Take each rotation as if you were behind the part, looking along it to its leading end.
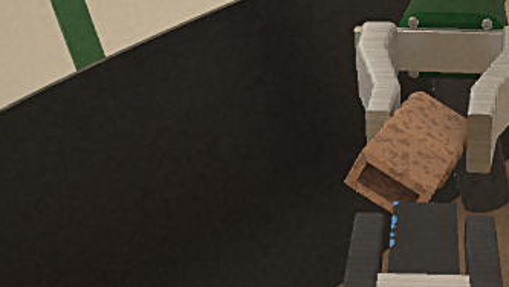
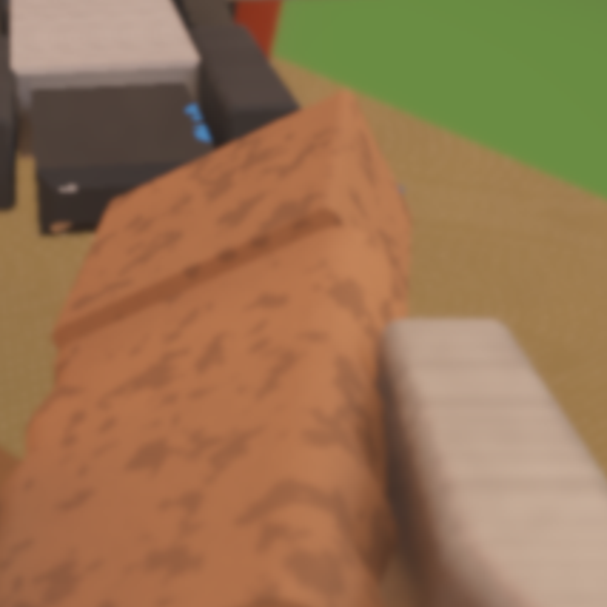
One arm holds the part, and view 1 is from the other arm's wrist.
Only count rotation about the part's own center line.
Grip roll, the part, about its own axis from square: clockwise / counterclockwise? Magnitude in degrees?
counterclockwise, 29.2°
